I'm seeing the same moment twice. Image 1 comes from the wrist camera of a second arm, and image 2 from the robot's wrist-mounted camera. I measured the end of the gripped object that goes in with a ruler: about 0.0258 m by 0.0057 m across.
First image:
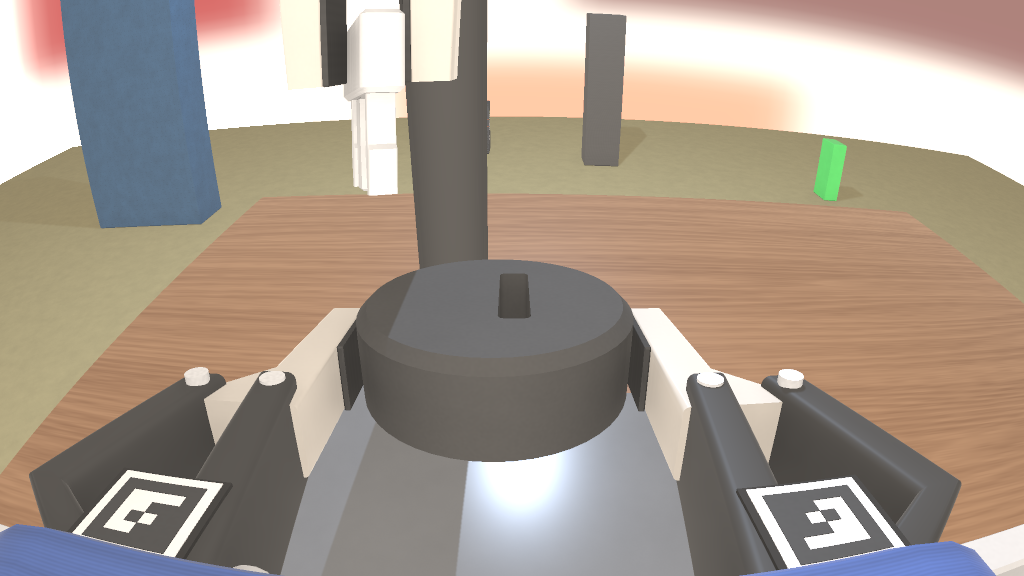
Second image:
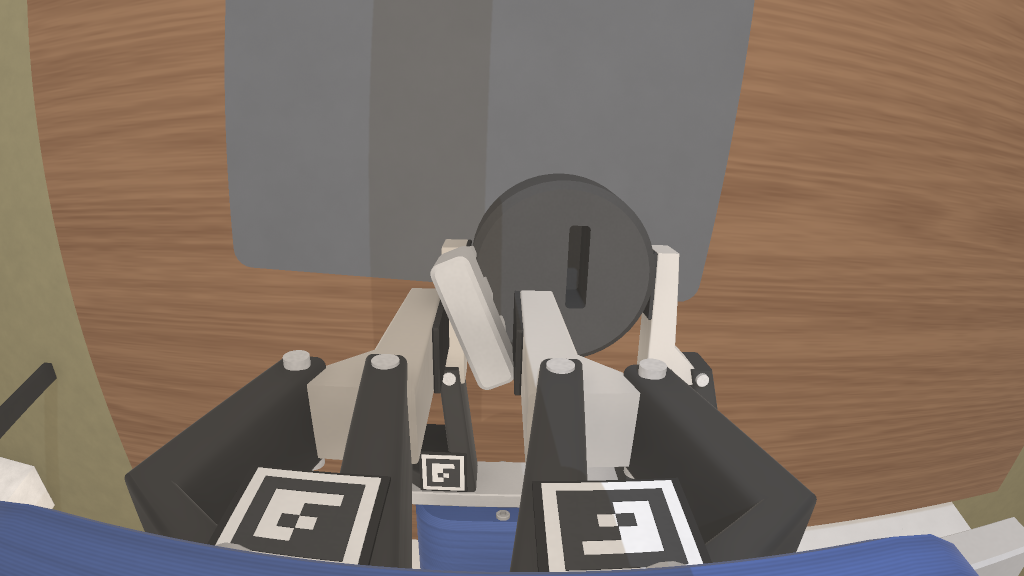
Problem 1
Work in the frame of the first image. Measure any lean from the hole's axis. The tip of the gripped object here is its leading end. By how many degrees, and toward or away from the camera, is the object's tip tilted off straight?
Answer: 5 degrees, toward the camera.
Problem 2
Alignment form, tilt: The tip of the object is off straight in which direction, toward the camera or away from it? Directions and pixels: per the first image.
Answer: The tip is off straight by 5° toward the camera.
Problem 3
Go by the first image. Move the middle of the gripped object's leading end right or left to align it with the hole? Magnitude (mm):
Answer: 29.2 mm right
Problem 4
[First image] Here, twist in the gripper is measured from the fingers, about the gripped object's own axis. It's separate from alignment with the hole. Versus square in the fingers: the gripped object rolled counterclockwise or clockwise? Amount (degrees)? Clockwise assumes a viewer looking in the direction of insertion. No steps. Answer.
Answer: 23° counterclockwise
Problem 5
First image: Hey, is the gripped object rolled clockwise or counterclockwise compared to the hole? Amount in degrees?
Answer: 23° counterclockwise
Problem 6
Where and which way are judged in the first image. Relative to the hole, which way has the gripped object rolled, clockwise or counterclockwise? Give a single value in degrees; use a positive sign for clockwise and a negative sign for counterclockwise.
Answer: -23
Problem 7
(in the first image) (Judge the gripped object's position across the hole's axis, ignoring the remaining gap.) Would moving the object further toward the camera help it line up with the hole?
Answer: Yes
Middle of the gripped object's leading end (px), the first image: (373, 189)
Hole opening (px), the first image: (514, 293)
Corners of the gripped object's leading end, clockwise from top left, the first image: (353, 185), (377, 184), (398, 193), (369, 195)
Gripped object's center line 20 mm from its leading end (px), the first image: (371, 94)
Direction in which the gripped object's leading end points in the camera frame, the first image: [0.00, 0.96, 0.27]
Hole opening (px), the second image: (577, 267)
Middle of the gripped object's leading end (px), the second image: (479, 288)
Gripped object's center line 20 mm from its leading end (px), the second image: (476, 307)
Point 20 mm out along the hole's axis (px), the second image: (586, 287)
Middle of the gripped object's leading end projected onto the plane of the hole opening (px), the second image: (482, 265)
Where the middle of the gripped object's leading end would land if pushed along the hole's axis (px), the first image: (381, 293)
